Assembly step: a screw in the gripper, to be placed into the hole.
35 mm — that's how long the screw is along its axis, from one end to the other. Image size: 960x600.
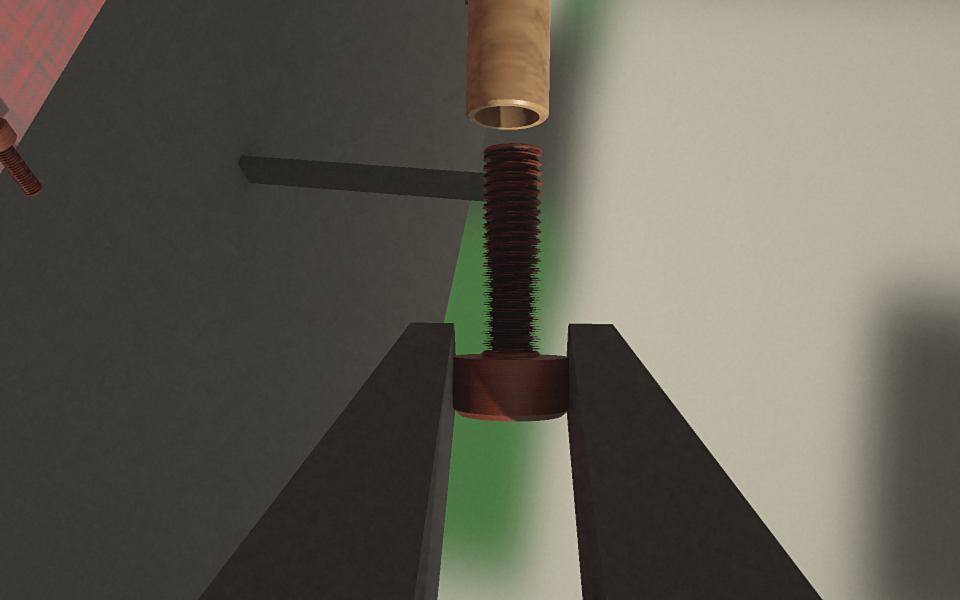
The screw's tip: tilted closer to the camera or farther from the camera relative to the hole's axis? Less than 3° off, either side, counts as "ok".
closer
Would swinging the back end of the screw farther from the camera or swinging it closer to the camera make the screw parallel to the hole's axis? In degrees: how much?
3.8° closer
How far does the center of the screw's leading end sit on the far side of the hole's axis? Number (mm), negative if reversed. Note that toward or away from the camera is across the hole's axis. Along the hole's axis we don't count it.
-2.4
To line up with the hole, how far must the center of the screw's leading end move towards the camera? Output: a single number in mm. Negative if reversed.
-2.4
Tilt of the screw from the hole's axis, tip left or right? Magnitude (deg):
0.8° left
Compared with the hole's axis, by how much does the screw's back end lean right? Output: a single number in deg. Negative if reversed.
0.8
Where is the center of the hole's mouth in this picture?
(506, 117)
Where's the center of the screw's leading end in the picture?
(512, 149)
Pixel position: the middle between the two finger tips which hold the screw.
(510, 354)
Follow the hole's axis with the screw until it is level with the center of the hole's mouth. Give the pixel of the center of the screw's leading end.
(513, 111)
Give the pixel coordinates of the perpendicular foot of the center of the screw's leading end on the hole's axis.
(506, 154)
